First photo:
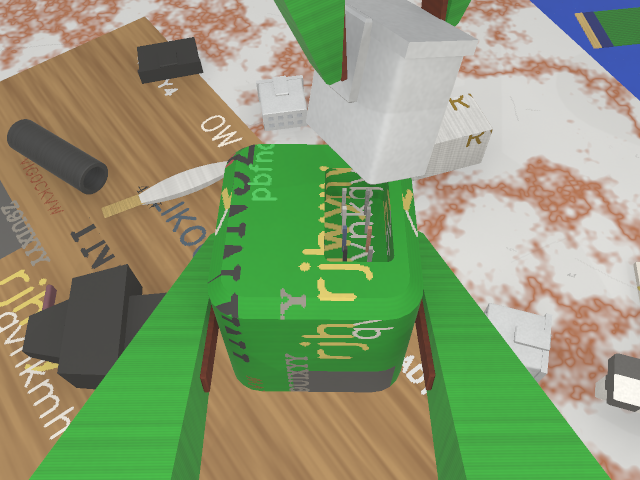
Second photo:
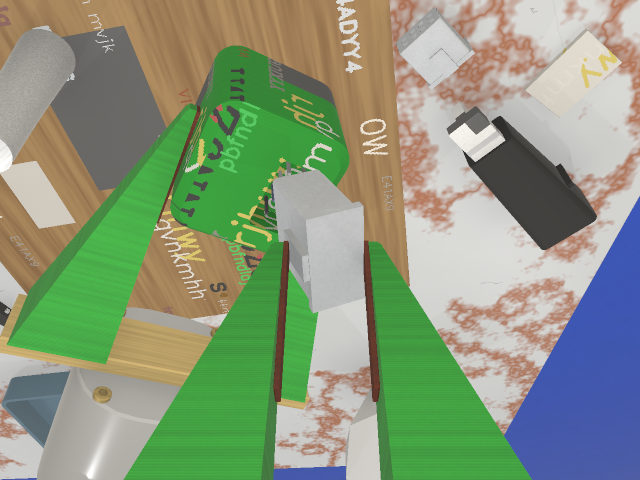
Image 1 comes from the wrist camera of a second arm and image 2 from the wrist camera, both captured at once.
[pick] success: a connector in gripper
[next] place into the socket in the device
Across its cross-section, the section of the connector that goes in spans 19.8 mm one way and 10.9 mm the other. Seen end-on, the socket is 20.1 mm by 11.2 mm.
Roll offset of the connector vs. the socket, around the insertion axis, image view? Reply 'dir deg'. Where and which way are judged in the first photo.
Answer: ccw 29
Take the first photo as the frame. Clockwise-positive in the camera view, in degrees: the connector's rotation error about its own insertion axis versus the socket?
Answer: -29°
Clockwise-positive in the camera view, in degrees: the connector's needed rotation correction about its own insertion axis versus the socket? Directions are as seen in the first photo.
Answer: 29°
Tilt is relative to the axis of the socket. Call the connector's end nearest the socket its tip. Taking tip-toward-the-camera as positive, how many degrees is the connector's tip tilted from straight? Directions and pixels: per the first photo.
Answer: 17 degrees
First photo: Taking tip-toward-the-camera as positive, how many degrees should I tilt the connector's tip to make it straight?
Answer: -17 degrees
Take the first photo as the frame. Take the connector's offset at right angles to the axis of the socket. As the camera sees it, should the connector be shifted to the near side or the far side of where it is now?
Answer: the near side
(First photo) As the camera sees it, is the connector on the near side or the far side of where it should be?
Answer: the far side
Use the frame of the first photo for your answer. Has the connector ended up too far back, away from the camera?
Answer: Yes
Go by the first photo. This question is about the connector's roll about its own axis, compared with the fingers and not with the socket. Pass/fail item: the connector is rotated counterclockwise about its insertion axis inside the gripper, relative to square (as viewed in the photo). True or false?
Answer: True
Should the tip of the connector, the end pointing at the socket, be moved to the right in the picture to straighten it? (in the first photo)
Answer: Yes
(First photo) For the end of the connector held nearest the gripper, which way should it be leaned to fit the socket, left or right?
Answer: left
